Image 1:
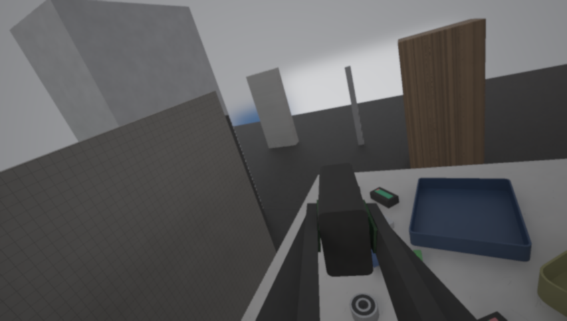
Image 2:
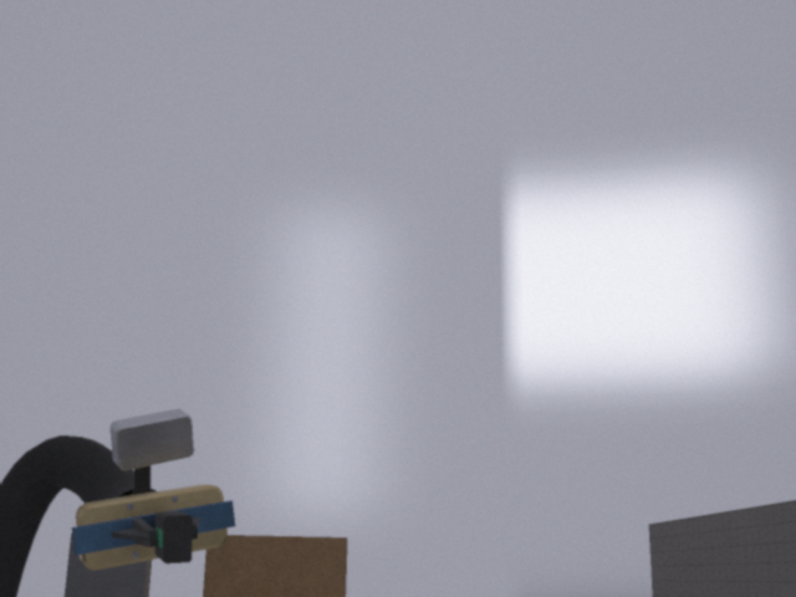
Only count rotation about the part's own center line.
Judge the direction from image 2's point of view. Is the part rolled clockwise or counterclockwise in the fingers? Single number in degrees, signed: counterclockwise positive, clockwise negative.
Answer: -7
